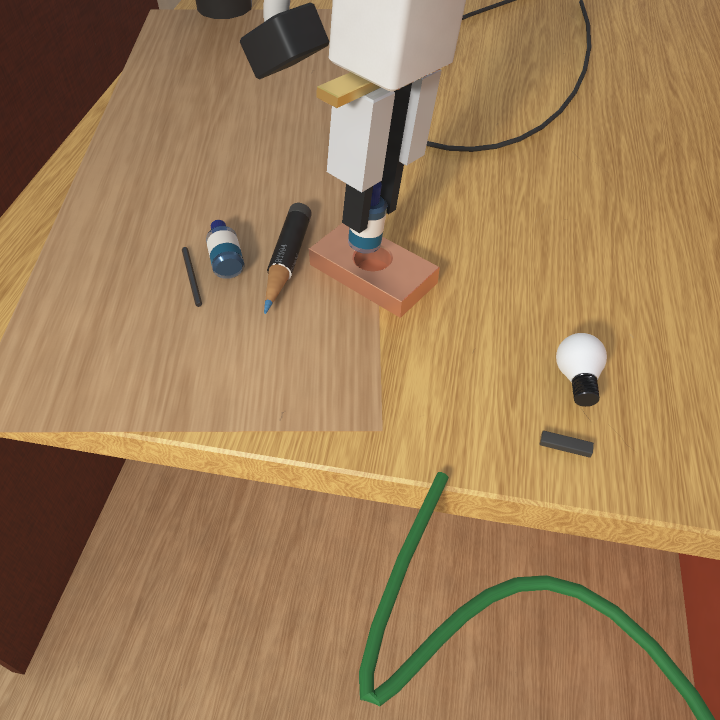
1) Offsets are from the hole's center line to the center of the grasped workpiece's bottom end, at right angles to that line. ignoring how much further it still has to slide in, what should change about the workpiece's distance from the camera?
make it farther
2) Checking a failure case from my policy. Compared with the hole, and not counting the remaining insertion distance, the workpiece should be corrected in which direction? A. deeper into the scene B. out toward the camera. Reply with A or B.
A
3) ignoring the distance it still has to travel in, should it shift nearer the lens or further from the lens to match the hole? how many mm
further from the lens, 4.5 mm
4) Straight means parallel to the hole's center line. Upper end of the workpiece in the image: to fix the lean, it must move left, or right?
left
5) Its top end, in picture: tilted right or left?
right
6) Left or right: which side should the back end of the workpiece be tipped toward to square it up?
Left
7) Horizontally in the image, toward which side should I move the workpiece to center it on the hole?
The right.
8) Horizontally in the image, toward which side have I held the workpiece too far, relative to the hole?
The left.
